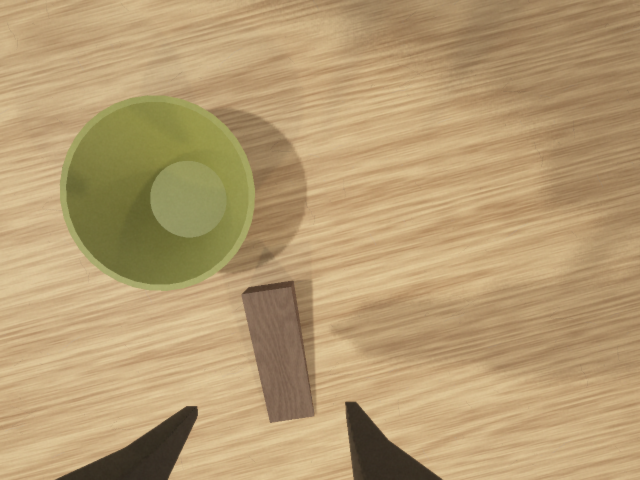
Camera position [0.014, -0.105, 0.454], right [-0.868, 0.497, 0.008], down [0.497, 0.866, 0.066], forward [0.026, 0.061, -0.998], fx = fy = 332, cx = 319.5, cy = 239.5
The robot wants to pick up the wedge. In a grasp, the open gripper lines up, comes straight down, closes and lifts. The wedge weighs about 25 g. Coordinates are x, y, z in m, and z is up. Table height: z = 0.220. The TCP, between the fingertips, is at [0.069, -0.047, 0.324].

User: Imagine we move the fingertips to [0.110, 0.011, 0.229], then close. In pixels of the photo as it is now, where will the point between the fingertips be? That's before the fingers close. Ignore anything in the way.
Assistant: [281, 428]

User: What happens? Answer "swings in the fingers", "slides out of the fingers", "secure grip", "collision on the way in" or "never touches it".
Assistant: never touches it

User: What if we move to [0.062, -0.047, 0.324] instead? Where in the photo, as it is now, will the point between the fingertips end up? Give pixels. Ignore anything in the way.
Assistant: [285, 400]
